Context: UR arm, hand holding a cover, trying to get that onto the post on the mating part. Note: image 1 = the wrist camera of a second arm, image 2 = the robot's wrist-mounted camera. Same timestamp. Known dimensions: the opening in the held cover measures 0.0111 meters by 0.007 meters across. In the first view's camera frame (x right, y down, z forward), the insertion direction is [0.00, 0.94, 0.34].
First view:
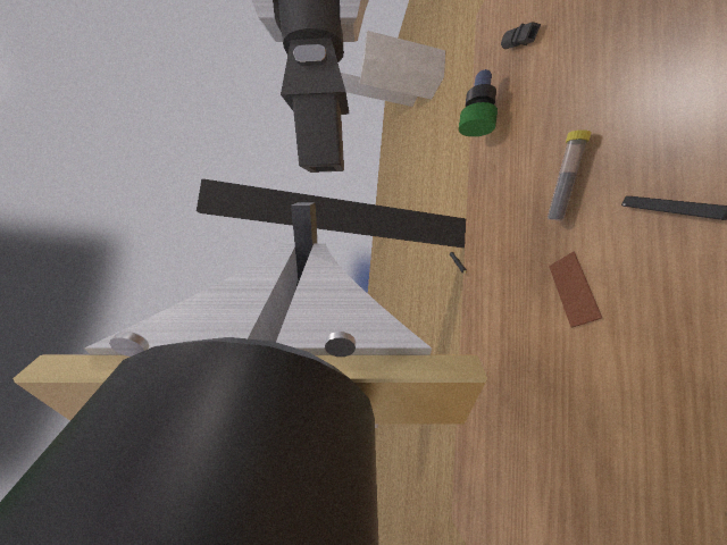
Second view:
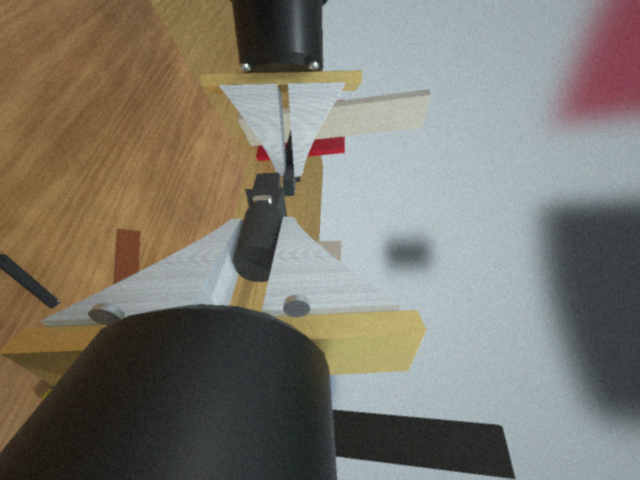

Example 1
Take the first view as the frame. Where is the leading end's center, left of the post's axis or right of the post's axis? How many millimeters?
7.1 mm right

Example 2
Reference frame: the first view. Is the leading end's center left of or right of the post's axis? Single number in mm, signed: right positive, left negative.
+7.1

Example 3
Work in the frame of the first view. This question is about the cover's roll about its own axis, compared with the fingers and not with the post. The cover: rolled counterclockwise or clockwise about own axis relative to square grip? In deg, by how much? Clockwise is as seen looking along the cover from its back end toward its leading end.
0°

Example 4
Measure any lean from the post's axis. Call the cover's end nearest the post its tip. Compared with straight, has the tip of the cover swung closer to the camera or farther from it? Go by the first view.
closer

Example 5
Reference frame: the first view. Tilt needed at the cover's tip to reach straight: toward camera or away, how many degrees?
Away, 5°

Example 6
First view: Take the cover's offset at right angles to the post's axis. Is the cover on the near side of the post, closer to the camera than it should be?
Yes

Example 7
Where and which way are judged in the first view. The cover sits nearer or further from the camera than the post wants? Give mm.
Nearer, 7.6 mm.

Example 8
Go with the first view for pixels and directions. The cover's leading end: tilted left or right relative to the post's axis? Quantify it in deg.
1° right

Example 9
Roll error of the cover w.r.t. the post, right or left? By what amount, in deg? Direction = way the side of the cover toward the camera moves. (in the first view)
0°
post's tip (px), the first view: (303, 203)
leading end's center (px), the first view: (323, 169)
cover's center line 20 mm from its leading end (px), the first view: (318, 95)
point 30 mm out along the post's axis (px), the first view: (296, 103)
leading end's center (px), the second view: (270, 186)
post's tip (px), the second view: (288, 188)
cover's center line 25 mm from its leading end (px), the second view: (266, 214)
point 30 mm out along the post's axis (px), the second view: (284, 214)
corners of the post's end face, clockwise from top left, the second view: (282, 180), (293, 179), (294, 196), (284, 196)
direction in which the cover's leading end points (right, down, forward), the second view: [-0.08, -0.67, 0.74]
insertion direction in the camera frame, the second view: [-0.04, -0.60, 0.80]
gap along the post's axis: 11.0 mm
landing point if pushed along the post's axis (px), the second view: (272, 178)
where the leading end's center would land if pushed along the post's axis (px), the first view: (325, 205)

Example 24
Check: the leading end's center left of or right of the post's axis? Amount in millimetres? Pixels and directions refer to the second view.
9.9 mm left

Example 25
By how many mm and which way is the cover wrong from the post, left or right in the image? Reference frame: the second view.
9.9 mm left
